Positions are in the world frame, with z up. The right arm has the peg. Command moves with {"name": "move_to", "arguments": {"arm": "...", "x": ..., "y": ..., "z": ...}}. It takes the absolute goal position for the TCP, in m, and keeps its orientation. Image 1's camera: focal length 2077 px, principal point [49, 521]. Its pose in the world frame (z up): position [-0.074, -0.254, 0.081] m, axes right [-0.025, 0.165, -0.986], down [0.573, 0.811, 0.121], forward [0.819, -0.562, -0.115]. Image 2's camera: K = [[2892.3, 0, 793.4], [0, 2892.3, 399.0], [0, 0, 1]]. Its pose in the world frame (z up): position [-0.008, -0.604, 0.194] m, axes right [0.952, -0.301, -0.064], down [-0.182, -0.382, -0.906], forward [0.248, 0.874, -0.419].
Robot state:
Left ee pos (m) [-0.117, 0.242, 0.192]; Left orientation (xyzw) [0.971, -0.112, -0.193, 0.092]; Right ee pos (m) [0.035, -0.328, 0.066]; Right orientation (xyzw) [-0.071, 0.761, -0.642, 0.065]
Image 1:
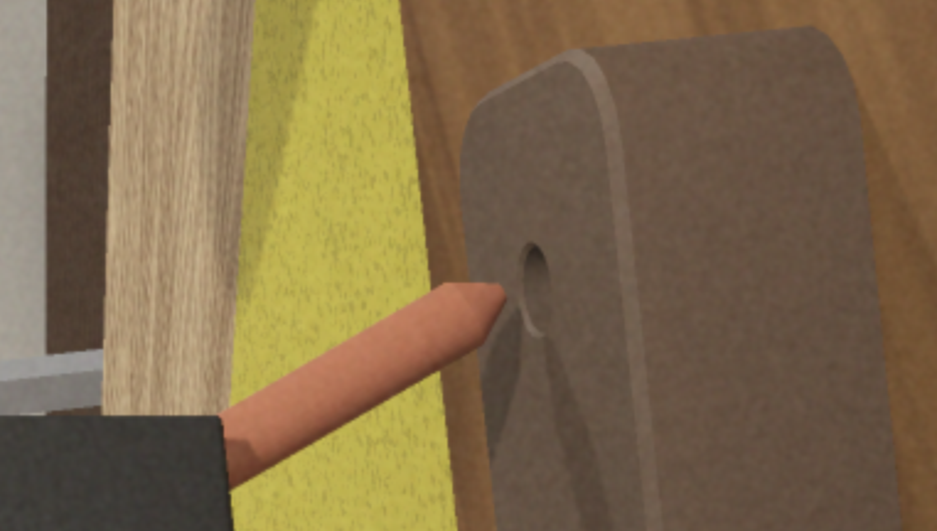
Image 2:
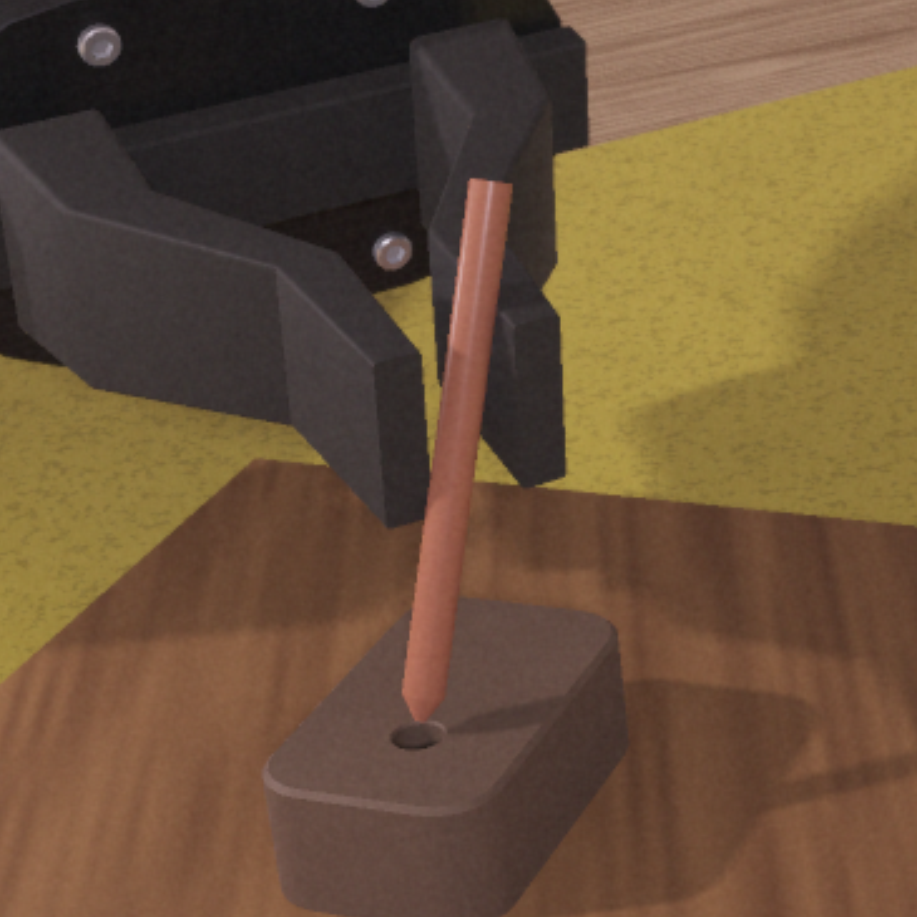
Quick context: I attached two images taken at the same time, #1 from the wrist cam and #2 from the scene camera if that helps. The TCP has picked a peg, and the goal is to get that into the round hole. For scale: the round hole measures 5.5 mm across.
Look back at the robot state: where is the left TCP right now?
[-0.117, 0.242, 0.192]

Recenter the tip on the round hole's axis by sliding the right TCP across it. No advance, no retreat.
{"name": "move_to", "arguments": {"arm": "right", "x": 0.035, "y": -0.328, "z": 0.066}}
